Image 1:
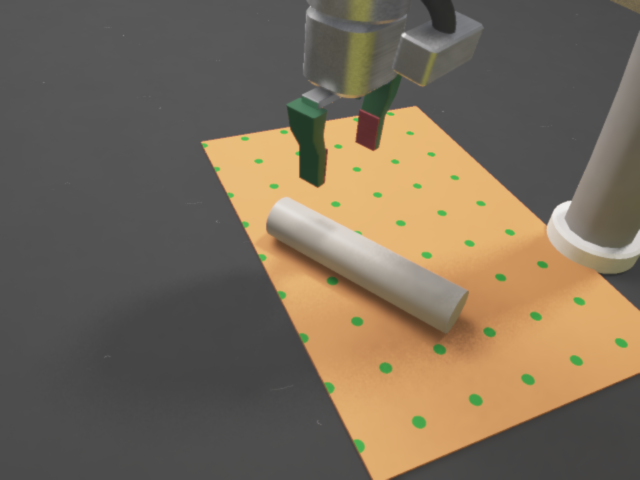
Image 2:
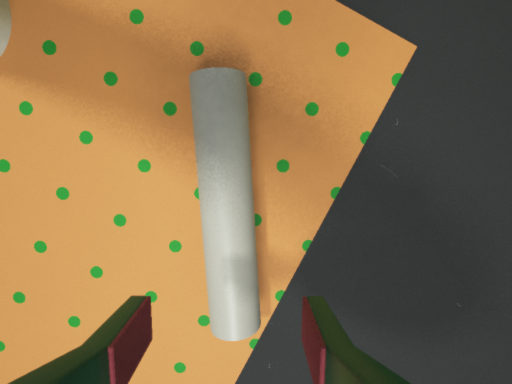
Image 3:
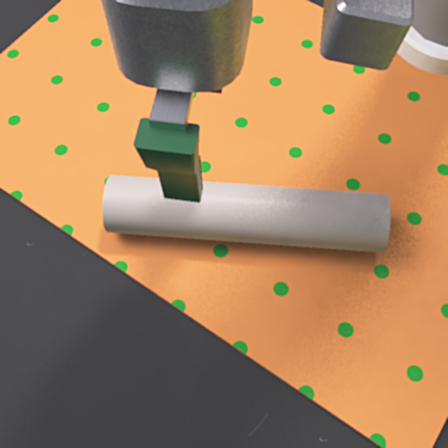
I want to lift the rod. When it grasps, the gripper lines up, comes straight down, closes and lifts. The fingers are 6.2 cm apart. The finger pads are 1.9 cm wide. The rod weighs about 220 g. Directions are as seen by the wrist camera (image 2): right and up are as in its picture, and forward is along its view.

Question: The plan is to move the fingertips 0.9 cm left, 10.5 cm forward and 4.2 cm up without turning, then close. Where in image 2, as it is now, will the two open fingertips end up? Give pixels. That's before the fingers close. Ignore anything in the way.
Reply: (191, 203) and (268, 204)

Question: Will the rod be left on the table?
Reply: No.

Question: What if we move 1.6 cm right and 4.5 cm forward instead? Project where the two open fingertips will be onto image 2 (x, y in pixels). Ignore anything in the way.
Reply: (209, 281) and (315, 281)

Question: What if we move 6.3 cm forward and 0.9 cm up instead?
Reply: (189, 257) and (285, 258)

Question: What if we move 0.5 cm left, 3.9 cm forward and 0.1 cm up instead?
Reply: (170, 283) and (281, 283)

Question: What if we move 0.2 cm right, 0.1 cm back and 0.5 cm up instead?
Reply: (156, 306) and (307, 306)

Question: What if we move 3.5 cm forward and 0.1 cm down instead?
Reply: (177, 289) and (290, 289)

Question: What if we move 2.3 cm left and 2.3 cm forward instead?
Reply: (122, 296) and (247, 296)

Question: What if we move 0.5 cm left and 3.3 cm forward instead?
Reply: (167, 288) and (282, 288)

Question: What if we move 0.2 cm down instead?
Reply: (152, 321) and (301, 321)
